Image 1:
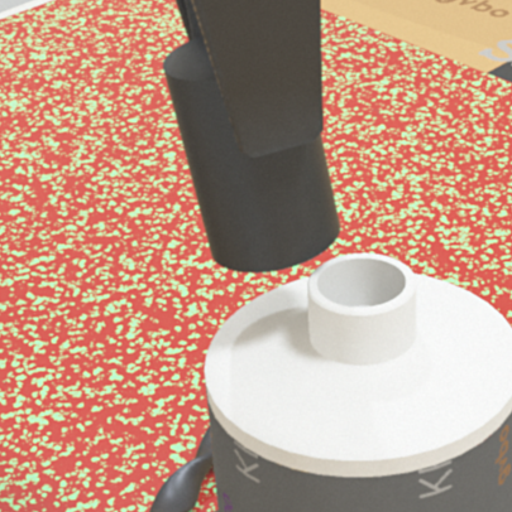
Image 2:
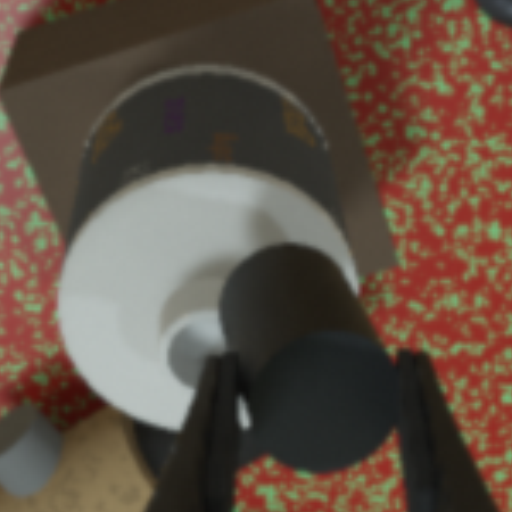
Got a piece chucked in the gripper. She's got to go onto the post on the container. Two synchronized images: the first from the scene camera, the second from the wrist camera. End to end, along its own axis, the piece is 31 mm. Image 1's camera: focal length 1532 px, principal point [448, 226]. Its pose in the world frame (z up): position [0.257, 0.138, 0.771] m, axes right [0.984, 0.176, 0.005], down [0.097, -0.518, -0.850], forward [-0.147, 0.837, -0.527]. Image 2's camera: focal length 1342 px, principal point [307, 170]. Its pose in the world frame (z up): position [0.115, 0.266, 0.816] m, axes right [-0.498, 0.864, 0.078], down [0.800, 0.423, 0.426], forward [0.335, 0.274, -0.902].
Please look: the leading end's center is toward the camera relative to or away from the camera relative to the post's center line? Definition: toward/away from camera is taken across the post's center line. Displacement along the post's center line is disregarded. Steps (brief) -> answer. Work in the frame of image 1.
Image 1: leading end at [276, 240], post at [361, 282]
Image 2: leading end at [285, 305], post at [211, 355]
Let g be the gap along the axis, d the offset away from image 1's camera, and s the offset to the right in image 1
s ≈ -12.5 mm
In image 1 it looks 6.7 mm out along the axis: 0.83 g + 0.56 d + 0.02 s = 6.7
In image 2 it looks 11.0 mm across the axis (right is positive): 0.97 d - 0.24 s = 11.0
Solving: g = 2.8 mm, d = 8.2 mm
Final answer: Away

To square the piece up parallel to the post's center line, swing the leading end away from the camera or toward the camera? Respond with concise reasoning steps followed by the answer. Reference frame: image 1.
Leading end at [276, 240]
10 mm back along its center line: [262, 181]
If it were straight, that would be at [272, 183]
The difference has a component of 2.4 px away from the camera
At about 3.38 px/mm, that's 2.4 / 3.38 = 0.7 mm
Its tail end leans asin(0.7 / 10) = 4° that way, so its leading end points toward the camera
Final answer: Away

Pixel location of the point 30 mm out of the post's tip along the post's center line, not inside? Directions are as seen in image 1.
[356, 101]

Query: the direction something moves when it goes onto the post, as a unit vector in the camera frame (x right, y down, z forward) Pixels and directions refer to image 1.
[0.00, 0.85, 0.53]

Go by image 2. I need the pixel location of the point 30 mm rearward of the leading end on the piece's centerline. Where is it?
[325, 400]

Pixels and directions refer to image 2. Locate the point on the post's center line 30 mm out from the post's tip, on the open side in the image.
[214, 481]

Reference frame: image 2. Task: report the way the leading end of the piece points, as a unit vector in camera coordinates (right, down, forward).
[-0.18, -0.30, 0.94]

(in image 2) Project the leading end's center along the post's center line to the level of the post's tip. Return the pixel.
[284, 295]

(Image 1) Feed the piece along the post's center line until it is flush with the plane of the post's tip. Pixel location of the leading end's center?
[277, 255]

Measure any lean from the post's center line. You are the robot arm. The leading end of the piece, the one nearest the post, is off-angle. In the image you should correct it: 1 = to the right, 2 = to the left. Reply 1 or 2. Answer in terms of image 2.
1

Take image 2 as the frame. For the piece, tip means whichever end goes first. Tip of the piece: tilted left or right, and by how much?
Left by 6°
